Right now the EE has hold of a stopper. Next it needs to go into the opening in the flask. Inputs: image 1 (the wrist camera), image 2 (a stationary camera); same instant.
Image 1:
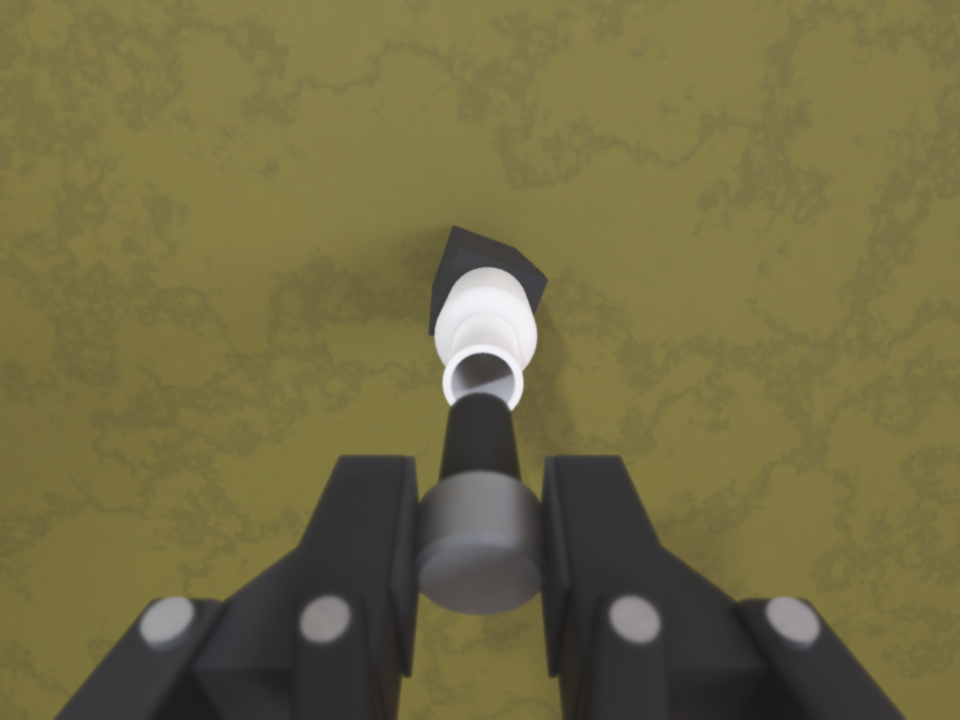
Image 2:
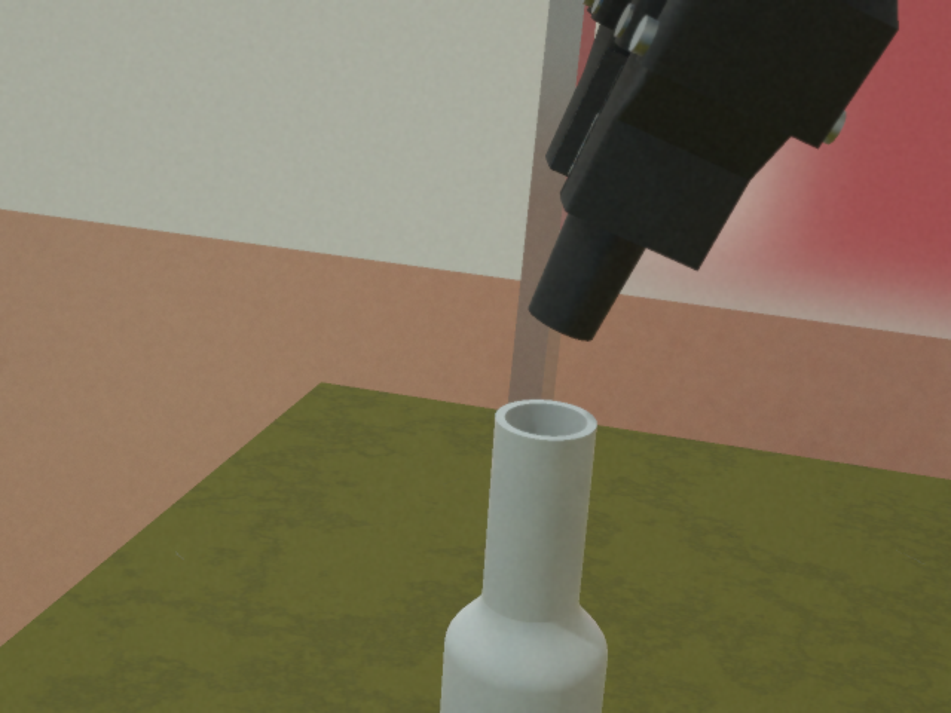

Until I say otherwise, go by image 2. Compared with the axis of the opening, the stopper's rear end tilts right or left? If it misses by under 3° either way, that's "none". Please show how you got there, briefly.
Tip at (560, 323)
10 mm back along its center line: (590, 263)
If it were straight, that would be at (566, 258)
The difference has a component of 24.4 px right
At about 6.86 px/mm, that's 24.4 / 6.86 = 3.6 mm
Its rear end leans asin(3.6 / 10) = 21° that way, so its tip points left
=> Right
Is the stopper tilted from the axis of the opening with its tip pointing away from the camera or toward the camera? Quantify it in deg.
4° toward
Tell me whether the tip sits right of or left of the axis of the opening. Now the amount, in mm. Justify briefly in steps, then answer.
Tip at (560, 323), opening at (546, 419)
Gap along the axis ≈ 15.7 mm
Pushed straight in, it lands at (551, 420)
Its miss has a component of 5.8 px right
Scale that way ≈ 6.57 px/mm
Offset = 5.8 / 6.57 = 0.9 mm
=> 0.9 mm right
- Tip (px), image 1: (479, 416)
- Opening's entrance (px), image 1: (482, 383)
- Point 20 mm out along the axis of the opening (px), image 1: (480, 421)
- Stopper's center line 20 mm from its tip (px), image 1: (479, 511)
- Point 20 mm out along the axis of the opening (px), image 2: (557, 294)
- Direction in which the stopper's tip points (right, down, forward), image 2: [-0.42, 0.86, 0.29]
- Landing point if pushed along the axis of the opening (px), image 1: (481, 388)
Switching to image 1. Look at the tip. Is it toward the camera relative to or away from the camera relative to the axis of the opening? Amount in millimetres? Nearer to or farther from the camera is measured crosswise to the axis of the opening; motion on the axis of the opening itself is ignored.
0.9 mm away
